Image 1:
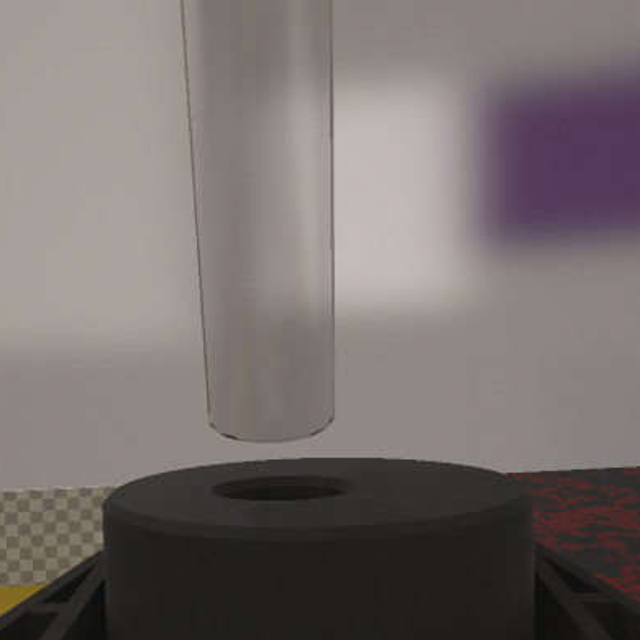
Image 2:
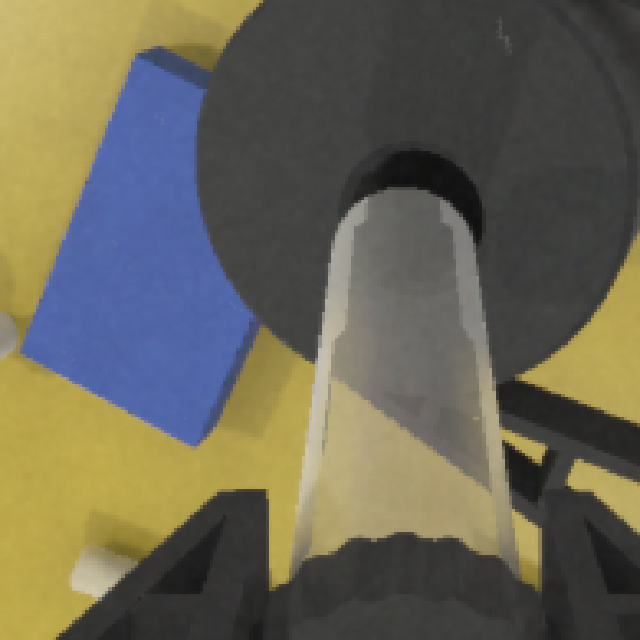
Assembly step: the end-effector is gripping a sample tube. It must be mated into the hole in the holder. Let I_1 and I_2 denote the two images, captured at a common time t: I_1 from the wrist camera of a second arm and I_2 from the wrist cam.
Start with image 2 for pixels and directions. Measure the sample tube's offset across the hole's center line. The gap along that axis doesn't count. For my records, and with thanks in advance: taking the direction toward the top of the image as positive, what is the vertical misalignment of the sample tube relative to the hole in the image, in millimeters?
-2.2 mm

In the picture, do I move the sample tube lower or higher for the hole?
Move it higher in the picture.

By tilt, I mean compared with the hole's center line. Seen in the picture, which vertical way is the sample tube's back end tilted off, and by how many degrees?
Down, 5°

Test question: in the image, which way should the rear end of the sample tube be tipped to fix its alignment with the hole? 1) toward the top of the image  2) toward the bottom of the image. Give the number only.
1

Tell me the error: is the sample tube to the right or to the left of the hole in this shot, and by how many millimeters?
To the right, 1.3 millimeters

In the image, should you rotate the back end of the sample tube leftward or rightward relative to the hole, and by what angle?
Leftward, 15°

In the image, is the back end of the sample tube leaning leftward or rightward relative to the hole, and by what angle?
Rightward, 15°
